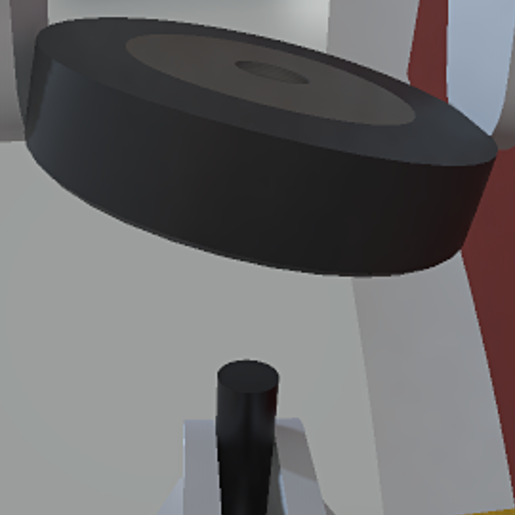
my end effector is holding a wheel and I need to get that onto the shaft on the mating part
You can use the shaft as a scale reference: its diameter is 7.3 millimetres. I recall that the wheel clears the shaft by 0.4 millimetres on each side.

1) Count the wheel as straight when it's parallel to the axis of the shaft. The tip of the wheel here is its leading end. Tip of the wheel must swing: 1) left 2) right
2

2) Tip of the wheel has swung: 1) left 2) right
1

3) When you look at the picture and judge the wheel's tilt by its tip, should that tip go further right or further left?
The tip should go further right.

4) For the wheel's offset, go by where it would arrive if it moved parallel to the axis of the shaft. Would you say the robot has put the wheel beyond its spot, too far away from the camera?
Yes

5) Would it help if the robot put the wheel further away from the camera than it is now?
No

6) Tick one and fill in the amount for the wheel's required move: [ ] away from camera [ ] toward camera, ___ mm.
Toward camera, 6 mm

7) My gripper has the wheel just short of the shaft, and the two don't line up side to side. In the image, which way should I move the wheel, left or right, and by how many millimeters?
Right, 1 mm

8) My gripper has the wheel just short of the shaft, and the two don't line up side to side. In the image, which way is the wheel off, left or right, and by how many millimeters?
Left, 1 mm

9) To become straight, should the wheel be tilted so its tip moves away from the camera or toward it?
It should be tilted so its tip moves toward the camera.

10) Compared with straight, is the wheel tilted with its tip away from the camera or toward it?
It's tilted with its tip away from the camera.
